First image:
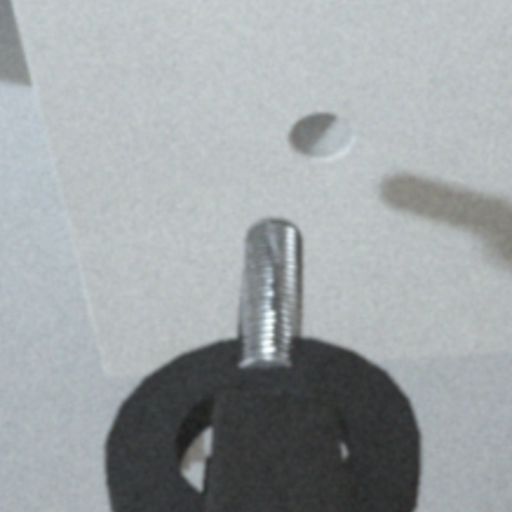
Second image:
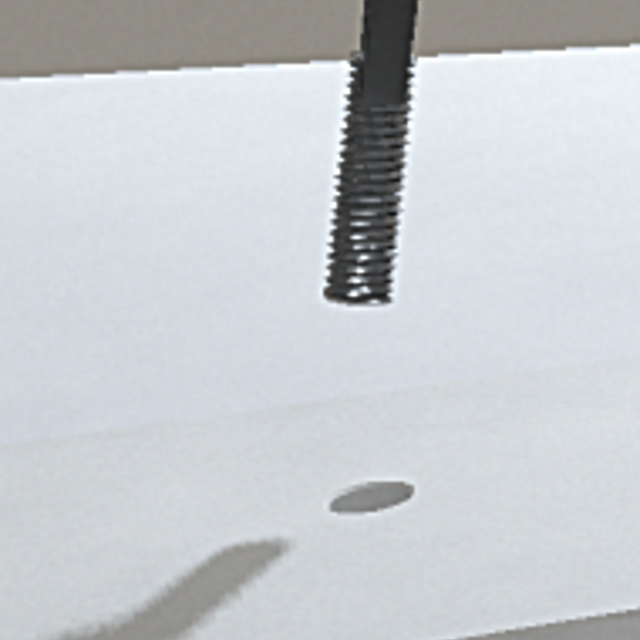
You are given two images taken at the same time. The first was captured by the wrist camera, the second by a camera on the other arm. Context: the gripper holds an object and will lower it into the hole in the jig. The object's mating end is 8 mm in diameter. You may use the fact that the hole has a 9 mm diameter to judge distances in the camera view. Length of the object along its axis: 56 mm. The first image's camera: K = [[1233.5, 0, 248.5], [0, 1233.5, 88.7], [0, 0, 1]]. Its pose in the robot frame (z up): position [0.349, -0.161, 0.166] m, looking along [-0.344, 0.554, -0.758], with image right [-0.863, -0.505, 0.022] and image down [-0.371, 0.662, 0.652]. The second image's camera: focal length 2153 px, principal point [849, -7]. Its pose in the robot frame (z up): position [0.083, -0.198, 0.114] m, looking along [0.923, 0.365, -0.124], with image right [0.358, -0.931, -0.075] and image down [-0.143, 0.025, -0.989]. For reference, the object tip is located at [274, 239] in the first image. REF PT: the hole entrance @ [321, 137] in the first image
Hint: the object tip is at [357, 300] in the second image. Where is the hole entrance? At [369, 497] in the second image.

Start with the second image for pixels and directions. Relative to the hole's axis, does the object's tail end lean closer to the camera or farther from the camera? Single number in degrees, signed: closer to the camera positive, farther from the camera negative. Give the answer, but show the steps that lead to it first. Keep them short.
If it were straight, the object would be seen about 76° from end-on
It's seen about 79° from end-on
Its tail end leans 79 - 76 = 3° farther from the camera, so its tip points closer to the camera
Answer: -3
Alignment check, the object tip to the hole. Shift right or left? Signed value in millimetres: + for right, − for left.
-1.0
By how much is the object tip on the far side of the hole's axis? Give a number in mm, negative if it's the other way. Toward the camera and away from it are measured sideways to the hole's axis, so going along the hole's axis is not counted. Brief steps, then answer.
The second image: tip at [357, 300], hole at [369, 497]
The first image: tip at [274, 239], hole at [321, 137]
Let g be the gap along the axis, d the offset away from the second image's camera, and s the offset to the right in the second image
s ≈ 1.0 mm
In the second image it looks 21.6 mm out along the axis: 0.95 g + 0.32 d = 21.6
In the first image it looks -7.7 mm across the axis (right is positive): -1.0 d + 0.02 s = -7.7
Solving: g = 20.1 mm, d = 7.7 mm
Answer: 7.7
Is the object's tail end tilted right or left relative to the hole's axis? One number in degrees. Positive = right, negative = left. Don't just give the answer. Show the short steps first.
Tip at [357, 300]
30 mm back along its center line: [385, 35]
If it were straight, that would be at [329, 36]
The difference has a component of 56.5 px right
At about 9.22 px/mm, that's 56.5 / 9.22 = 6.1 mm
Its tail end leans asin(6.1 / 30) = 12° that way, so its tip points left
Answer: 12
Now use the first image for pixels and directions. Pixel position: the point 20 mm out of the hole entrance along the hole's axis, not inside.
[331, 239]
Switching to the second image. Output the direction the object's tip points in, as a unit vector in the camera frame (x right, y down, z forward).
[-0.11, 0.99, 0.02]
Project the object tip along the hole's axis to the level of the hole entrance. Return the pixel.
[375, 473]
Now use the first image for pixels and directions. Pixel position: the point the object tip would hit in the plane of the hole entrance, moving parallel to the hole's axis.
[269, 137]
